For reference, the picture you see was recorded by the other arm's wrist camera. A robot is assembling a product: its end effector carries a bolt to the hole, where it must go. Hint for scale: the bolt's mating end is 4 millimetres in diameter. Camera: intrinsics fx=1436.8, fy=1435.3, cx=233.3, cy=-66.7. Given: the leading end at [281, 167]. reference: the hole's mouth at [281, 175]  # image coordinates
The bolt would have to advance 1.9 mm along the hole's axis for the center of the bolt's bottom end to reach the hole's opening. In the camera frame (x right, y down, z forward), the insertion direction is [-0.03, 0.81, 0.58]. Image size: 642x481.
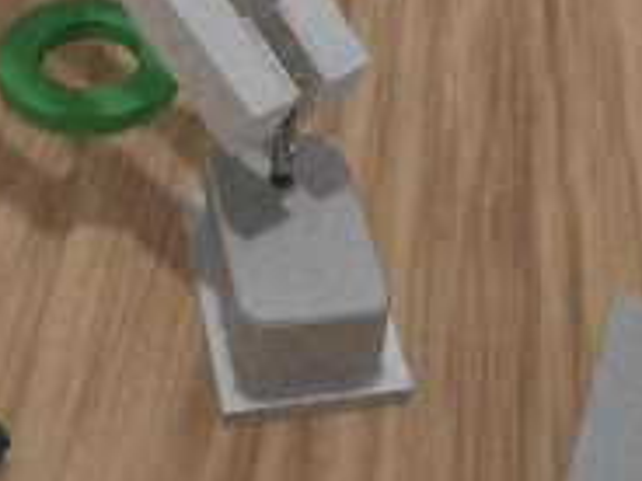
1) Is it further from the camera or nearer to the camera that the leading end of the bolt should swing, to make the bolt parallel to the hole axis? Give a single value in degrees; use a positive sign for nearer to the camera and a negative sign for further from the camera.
-2

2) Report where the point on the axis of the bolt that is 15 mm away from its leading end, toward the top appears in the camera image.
[285, 109]

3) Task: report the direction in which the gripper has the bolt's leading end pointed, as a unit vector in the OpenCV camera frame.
[-0.04, 0.84, 0.55]

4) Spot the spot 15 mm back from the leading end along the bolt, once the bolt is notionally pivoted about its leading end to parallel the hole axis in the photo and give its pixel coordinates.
[285, 111]

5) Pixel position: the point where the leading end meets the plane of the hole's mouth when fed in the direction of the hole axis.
[280, 174]
